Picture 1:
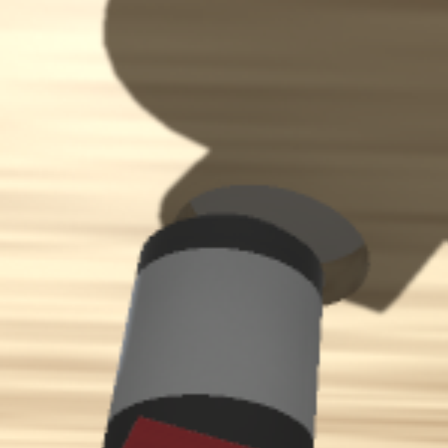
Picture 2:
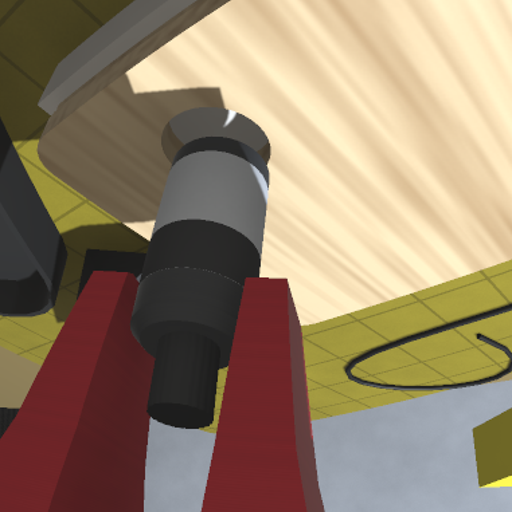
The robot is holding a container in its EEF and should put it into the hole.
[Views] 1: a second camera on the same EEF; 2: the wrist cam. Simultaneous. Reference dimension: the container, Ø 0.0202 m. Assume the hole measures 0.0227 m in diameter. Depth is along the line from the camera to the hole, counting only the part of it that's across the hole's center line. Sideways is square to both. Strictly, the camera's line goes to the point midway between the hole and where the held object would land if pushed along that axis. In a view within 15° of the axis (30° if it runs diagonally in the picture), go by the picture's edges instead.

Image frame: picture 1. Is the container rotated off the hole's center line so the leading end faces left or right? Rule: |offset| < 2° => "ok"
Left
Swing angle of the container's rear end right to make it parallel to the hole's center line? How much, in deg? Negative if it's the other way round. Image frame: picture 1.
-6
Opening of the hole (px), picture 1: [272, 252]
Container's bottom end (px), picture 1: [235, 258]
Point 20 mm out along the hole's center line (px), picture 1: [239, 398]
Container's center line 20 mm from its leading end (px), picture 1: [215, 413]
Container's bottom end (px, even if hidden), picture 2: [221, 168]
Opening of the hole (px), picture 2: [215, 148]
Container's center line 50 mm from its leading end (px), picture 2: [182, 394]
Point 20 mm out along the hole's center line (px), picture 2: [201, 228]
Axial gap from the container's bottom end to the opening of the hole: 2.0 mm
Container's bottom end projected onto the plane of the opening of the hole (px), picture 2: [223, 160]
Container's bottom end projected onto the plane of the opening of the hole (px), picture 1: [238, 244]
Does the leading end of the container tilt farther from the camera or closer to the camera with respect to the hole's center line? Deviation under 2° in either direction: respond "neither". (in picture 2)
Farther
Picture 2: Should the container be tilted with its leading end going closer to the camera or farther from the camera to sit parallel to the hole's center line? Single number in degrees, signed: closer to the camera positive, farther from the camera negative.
5
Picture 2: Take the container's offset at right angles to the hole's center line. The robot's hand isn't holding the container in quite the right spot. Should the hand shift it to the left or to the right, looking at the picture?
It should shift it to the left.
